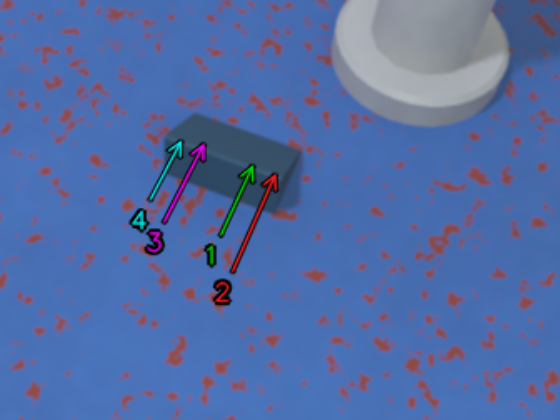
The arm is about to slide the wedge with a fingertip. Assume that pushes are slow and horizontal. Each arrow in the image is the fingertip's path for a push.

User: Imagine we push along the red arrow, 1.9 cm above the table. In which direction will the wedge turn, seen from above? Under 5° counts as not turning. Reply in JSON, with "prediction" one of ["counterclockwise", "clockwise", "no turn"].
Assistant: {"prediction": "counterclockwise"}
